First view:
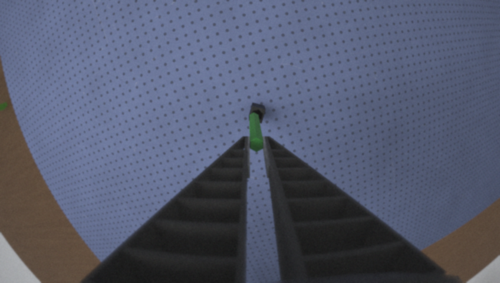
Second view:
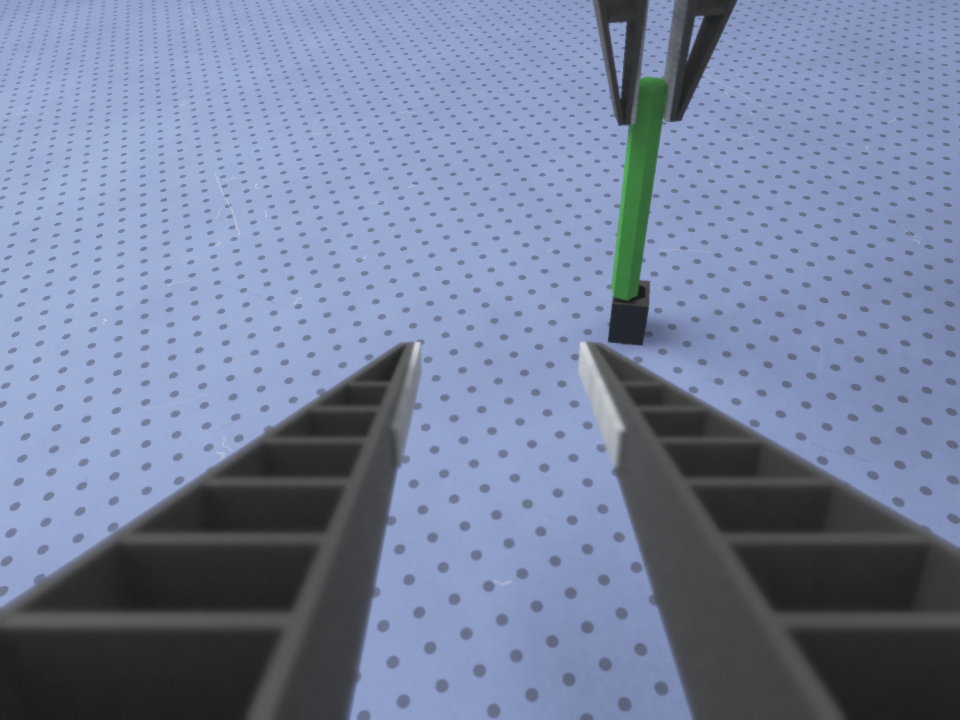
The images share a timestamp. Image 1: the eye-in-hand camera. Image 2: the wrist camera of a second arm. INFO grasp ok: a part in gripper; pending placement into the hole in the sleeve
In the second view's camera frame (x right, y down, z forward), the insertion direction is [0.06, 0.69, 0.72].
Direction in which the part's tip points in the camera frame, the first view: [0.00, -0.34, 0.94]
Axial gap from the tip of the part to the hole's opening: 1.4 mm
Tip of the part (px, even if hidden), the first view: [253, 117]
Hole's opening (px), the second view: [631, 291]
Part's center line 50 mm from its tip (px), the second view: [639, 166]
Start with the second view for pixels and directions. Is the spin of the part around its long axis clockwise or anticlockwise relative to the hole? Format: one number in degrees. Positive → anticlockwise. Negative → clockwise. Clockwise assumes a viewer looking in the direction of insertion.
14
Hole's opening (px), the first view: [257, 115]
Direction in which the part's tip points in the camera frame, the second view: [0.05, 0.71, 0.70]
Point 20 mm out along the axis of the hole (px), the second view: [637, 246]
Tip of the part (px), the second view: [623, 292]
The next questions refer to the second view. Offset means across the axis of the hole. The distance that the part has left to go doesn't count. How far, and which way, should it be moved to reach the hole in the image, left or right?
2.6 mm right
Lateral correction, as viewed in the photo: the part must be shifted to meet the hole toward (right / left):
Right
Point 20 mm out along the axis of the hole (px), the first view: [257, 120]
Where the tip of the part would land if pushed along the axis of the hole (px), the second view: [623, 295]
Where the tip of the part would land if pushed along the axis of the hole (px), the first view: [253, 116]
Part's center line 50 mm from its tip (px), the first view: [255, 132]
